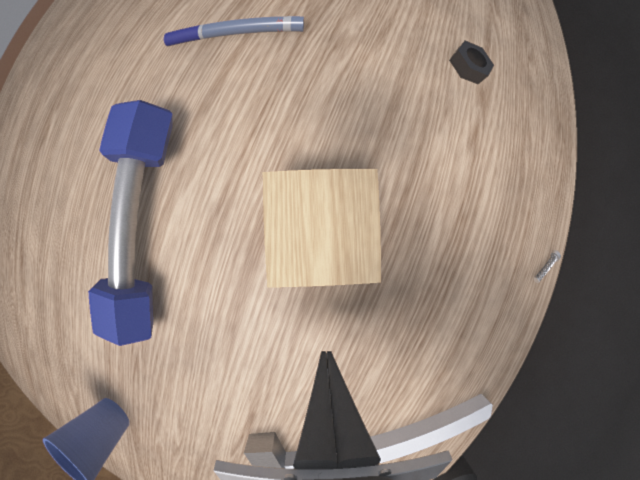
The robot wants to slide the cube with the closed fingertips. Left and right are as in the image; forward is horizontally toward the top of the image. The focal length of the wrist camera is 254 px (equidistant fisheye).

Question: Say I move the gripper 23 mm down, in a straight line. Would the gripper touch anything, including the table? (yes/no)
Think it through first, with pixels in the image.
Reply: Path of the gripper's tip: [325, 355] to [324, 340]
Height above the table: 46 mm to 23 mm
Nothing is in the way.
Answer: no

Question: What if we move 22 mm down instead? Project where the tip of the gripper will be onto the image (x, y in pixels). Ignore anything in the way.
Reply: [324, 340]

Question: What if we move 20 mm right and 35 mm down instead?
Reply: [349, 332]
